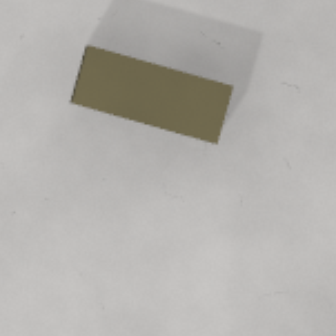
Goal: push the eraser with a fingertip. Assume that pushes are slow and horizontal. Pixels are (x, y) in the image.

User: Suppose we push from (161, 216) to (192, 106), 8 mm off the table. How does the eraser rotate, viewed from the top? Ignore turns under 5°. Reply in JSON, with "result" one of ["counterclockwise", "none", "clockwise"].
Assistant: {"result": "counterclockwise"}
